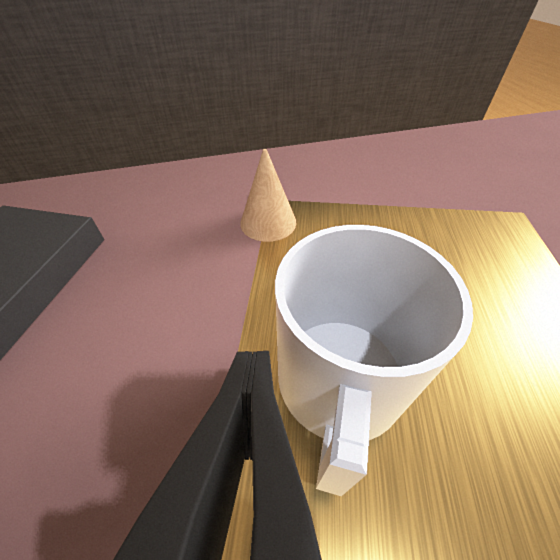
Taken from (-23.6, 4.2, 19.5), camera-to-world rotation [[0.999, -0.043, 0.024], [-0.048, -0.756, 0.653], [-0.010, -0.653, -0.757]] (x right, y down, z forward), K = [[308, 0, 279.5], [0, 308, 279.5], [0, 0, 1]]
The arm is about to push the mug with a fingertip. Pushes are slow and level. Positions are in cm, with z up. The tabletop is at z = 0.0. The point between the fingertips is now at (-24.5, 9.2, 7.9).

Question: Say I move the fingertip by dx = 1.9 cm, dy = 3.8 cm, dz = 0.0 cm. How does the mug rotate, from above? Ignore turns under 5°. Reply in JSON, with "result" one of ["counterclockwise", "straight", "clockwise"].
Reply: {"result": "clockwise"}
